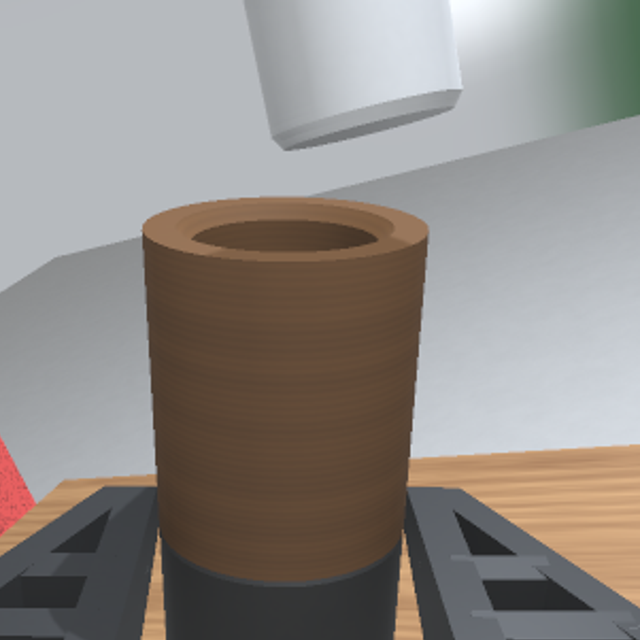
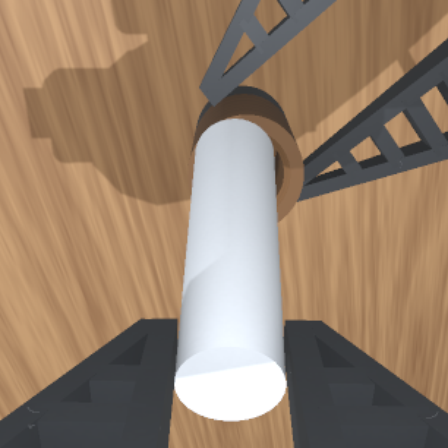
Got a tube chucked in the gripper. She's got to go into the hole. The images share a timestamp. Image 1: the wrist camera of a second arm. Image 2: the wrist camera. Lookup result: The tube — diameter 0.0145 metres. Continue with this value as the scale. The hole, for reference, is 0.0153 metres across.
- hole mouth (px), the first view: (285, 225)
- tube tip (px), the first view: (368, 129)
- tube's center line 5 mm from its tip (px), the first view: (355, 57)
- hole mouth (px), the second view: (245, 176)
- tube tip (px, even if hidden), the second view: (234, 153)
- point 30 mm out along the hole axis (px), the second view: (250, 223)
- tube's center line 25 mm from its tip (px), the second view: (233, 235)
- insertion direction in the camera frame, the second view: [0.01, -0.52, 0.86]
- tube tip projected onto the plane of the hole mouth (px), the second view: (234, 144)
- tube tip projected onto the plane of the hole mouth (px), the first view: (362, 231)
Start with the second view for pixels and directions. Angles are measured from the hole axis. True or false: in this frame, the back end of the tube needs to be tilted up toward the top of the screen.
True
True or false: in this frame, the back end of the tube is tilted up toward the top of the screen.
False
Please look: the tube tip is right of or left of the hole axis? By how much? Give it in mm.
2.4 mm left
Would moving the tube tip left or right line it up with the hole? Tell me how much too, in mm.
2.4 mm right
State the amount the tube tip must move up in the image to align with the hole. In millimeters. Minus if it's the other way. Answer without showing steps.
-6.0
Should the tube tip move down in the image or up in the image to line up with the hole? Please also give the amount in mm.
6.0 mm down
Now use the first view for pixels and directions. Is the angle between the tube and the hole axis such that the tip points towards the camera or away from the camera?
towards
